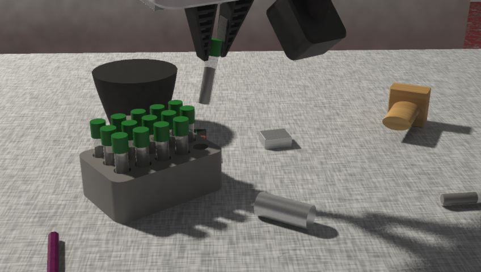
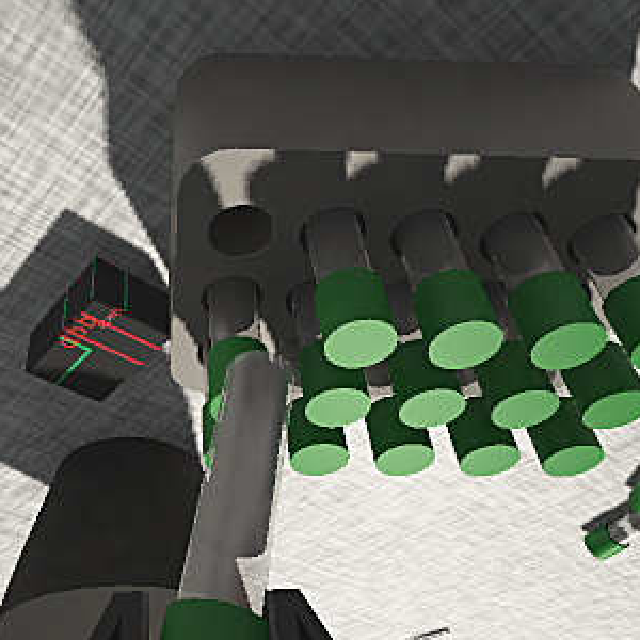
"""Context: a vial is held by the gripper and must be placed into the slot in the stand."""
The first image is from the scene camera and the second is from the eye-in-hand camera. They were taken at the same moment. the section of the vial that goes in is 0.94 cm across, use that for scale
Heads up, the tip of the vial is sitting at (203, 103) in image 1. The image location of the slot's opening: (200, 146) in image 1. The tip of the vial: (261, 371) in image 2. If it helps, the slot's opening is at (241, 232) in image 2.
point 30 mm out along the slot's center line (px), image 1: (199, 109)
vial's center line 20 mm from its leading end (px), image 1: (208, 76)
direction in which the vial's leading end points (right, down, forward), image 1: [-0.18, 0.95, 0.26]
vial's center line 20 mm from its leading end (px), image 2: (239, 495)
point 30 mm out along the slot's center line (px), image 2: (256, 361)
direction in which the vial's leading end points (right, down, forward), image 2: [0.20, -0.74, 0.64]
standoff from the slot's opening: 36.3 mm
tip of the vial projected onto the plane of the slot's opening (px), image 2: (241, 208)
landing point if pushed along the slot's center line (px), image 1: (205, 148)

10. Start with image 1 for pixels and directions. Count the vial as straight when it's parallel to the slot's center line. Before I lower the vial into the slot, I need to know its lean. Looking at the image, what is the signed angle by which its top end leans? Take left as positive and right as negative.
-11°

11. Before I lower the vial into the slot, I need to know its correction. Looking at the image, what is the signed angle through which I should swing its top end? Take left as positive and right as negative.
11°

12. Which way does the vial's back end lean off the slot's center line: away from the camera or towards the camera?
away

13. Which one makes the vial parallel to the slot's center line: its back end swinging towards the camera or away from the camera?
towards

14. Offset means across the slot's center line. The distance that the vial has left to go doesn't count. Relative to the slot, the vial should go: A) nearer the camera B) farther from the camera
B

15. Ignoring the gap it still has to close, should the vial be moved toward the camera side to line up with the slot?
No

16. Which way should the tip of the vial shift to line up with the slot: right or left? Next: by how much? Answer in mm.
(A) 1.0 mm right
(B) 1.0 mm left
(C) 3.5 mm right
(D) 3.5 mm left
D
